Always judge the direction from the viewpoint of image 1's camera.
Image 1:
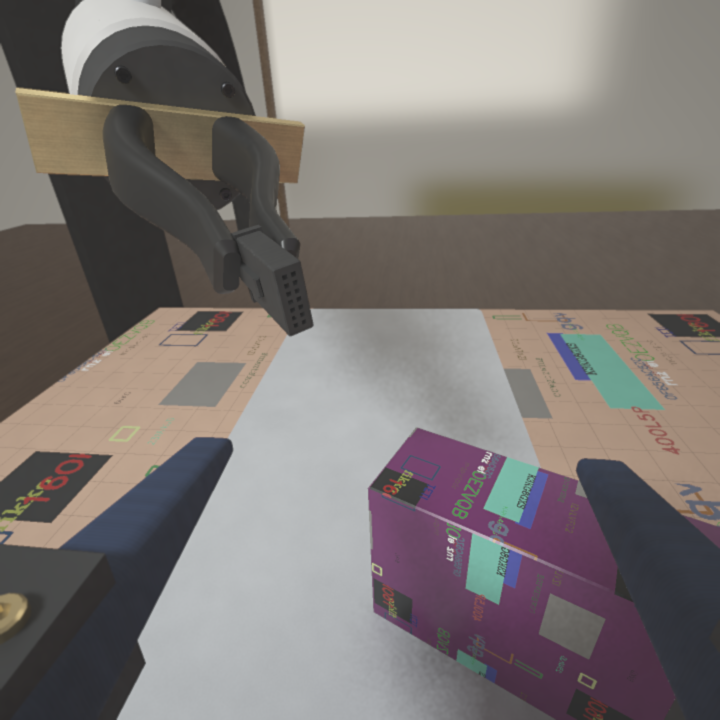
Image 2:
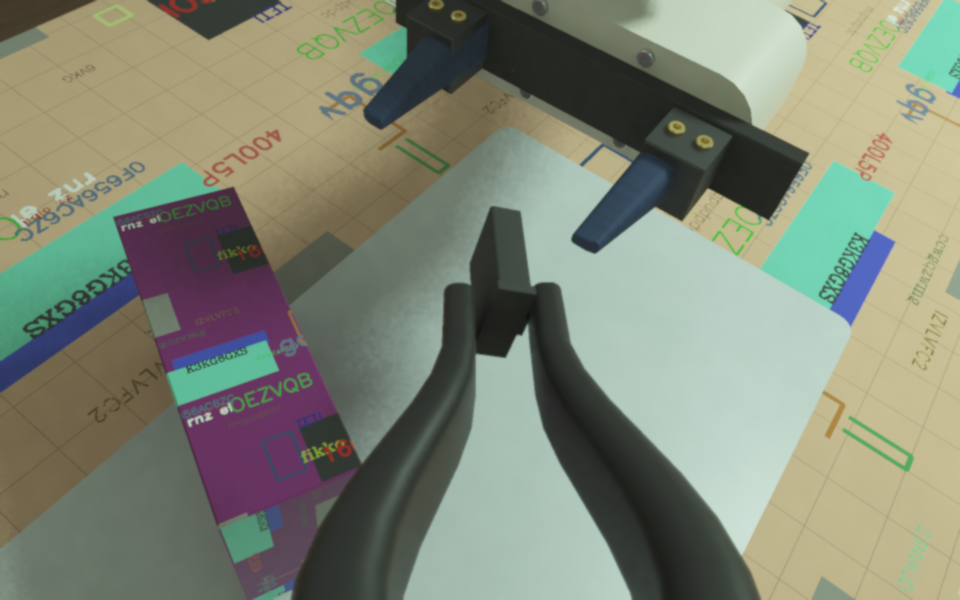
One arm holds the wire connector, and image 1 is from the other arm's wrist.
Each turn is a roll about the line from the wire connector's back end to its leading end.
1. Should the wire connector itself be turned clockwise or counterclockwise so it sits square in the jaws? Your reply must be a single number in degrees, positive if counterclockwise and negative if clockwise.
-16
